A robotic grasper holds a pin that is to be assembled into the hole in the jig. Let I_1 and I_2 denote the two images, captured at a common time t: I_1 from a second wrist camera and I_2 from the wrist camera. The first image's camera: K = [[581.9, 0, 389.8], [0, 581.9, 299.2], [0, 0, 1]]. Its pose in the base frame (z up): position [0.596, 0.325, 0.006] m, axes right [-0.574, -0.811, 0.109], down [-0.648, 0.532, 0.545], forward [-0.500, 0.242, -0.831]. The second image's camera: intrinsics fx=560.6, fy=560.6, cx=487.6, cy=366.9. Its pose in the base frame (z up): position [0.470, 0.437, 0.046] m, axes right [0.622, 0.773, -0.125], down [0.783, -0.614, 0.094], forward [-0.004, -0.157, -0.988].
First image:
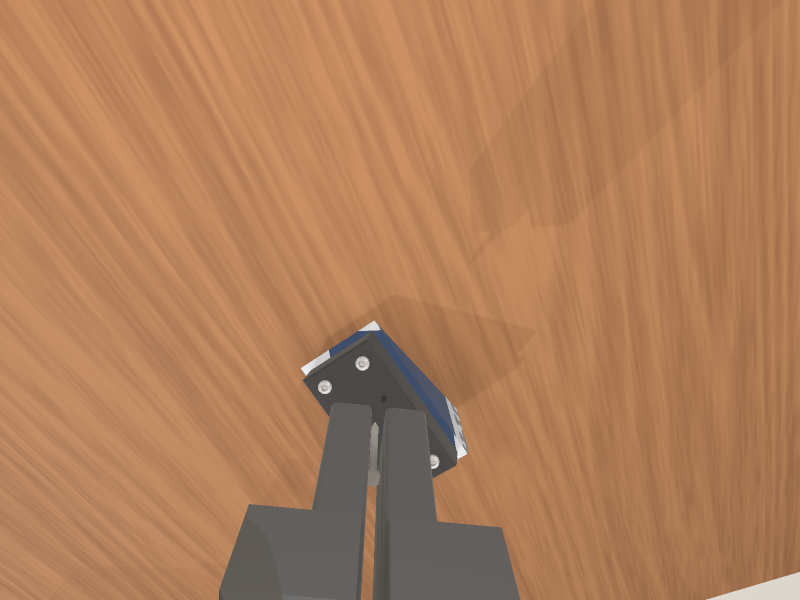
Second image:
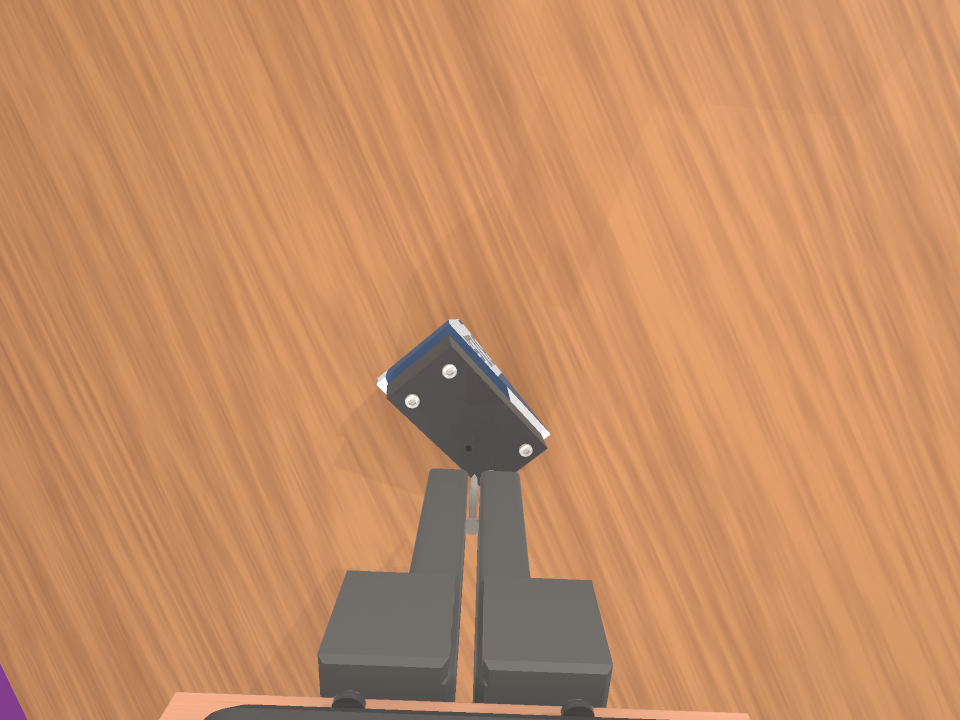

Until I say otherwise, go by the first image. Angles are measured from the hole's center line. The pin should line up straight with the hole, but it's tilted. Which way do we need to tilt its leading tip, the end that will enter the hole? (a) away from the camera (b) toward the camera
a

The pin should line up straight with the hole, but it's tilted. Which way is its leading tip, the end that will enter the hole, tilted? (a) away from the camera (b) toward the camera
b
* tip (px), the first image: (375, 422)

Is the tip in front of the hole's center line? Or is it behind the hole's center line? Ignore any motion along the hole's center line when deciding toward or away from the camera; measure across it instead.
behind
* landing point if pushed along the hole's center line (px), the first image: (383, 401)

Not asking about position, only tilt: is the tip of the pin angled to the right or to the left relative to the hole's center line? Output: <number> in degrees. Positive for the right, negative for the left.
-10

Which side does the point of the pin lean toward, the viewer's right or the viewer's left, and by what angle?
The viewer's left, 10°
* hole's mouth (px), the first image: (383, 399)
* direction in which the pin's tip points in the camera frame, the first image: [0.00, -0.33, 0.94]
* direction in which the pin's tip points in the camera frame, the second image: [0.00, -0.33, 0.94]
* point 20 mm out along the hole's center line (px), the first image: (372, 427)
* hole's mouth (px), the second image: (468, 448)
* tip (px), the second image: (474, 474)
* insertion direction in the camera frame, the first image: [0.14, -0.22, 0.96]
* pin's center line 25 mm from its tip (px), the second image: (472, 524)
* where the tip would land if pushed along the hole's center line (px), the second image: (468, 446)
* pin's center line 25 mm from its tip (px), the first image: (372, 475)
